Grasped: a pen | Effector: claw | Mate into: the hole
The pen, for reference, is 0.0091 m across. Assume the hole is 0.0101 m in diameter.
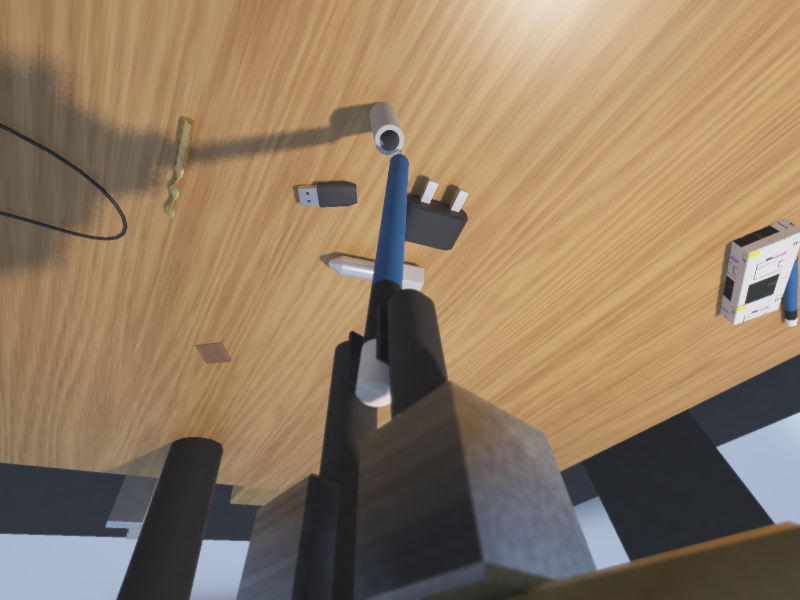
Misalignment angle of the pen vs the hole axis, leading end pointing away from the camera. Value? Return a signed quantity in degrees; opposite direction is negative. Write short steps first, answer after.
Leading end at (400, 150)
50 mm back along its center line: (395, 198)
If it were straight, that would be at (415, 198)
The difference has a component of 5.9 px nearer to the camera
At about 2.25 px/mm, that's 5.9 / 2.25 = 2.6 mm
Its tail end leans asin(2.6 / 50) = 3° that way, so its leading end points further from the camera
Answer: +3
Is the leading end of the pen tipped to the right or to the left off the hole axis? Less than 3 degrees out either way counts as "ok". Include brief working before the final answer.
Leading end at (400, 150)
50 mm back along its center line: (395, 198)
If it were straight, that would be at (415, 198)
The difference has a component of 19.1 px to the left
At about 2.5 px/mm, that's 19.1 / 2.5 = 7.6 mm
Its tail end leans asin(7.6 / 50) = 9° that way, so its leading end points to the right
Answer: right
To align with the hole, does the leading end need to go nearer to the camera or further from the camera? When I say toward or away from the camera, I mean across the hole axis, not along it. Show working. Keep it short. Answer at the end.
Leading end at (400, 150), hole at (389, 140)
Gap along the axis ≈ 1.4 mm
Pushed straight in, it lands at (400, 149)
Its miss has a component of 12.2 px further from the camera
Scale that way ≈ 2.02 px/mm
Offset = 12.2 / 2.02 = 6.0 mm
Answer: nearer
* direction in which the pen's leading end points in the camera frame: [0.05, -0.69, 0.72]
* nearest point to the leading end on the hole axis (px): (389, 141)
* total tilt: 9 degrees
